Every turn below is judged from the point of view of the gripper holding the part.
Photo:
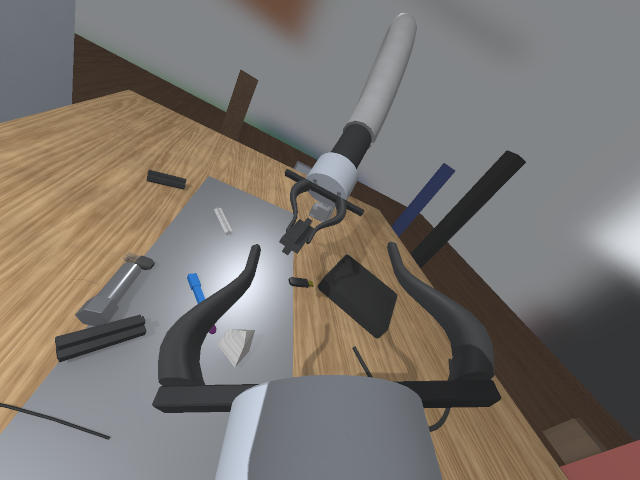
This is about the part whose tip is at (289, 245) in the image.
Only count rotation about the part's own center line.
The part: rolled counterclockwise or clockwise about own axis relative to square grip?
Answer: counterclockwise

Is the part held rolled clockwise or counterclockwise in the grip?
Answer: counterclockwise
